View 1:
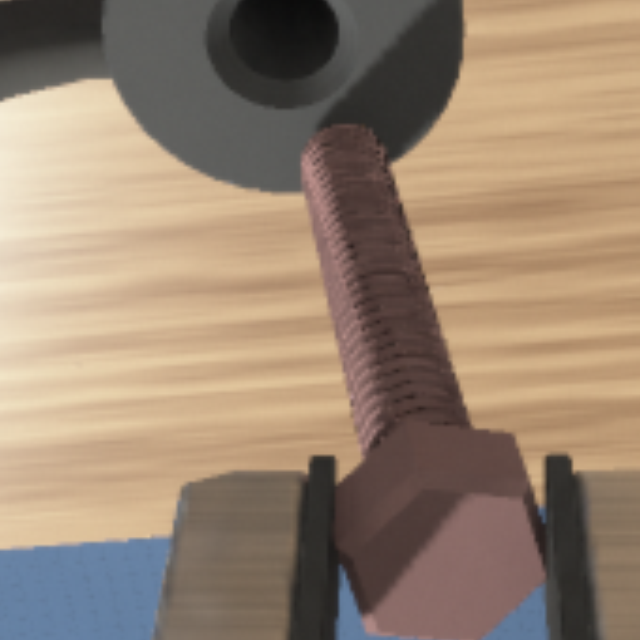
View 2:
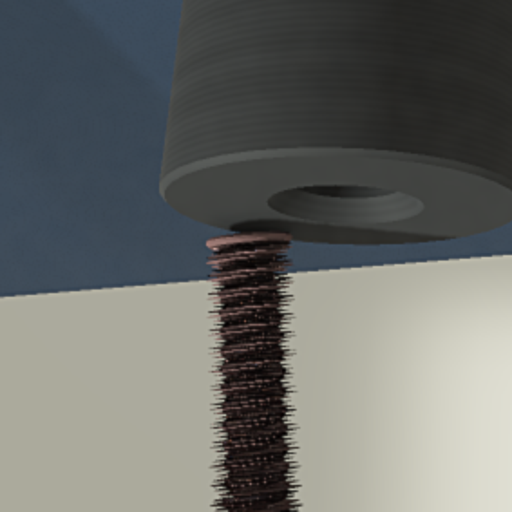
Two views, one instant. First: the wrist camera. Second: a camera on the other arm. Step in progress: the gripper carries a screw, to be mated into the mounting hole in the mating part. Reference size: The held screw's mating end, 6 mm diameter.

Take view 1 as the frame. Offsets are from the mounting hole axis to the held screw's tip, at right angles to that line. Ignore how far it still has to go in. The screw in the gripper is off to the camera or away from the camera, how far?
Away from the camera, 8.1 mm.

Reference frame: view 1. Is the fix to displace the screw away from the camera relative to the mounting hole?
No

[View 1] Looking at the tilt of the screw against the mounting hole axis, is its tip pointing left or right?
Left

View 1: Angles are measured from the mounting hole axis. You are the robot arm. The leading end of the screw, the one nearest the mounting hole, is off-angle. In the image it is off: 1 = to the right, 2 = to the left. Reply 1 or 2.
2

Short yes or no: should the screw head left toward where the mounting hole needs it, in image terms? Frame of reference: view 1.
Yes

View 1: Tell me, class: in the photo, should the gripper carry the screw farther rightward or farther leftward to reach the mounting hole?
It should carry it farther leftward.

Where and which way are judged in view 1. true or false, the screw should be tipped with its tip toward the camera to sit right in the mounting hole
true

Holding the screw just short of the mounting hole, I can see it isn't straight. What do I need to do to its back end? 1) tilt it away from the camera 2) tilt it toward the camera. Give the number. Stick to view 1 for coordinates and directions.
1
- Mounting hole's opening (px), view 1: (282, 41)
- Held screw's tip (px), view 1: (342, 160)
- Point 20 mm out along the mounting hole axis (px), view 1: (254, 209)
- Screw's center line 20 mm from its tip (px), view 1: (386, 327)
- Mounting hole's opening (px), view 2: (346, 205)
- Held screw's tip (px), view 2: (249, 235)
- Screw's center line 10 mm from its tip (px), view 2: (253, 389)
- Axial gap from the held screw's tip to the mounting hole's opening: 0.6 mm
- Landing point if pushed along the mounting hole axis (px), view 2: (250, 226)
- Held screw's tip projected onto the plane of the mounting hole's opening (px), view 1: (343, 155)

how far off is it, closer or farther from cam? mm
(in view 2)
farther, 7.2 mm
